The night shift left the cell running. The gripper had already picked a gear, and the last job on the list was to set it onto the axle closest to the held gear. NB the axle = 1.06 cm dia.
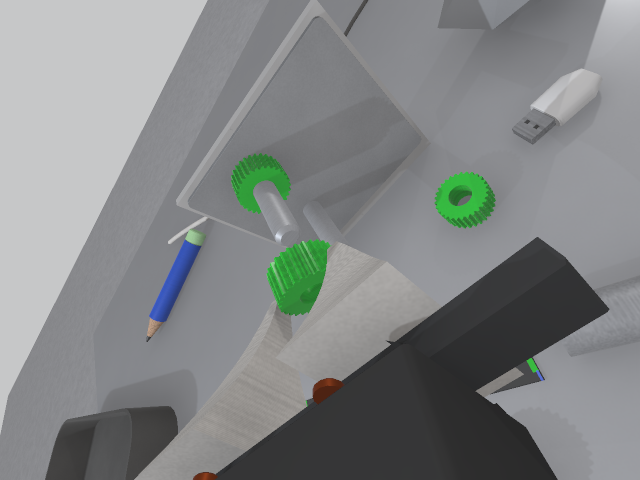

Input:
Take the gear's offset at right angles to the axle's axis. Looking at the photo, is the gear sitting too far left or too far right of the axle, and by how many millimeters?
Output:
Too far left, 1 mm

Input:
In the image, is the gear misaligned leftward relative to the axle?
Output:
Yes

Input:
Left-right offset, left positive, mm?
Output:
1 mm

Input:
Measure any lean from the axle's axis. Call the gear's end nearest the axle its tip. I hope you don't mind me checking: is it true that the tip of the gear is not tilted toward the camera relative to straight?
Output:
No
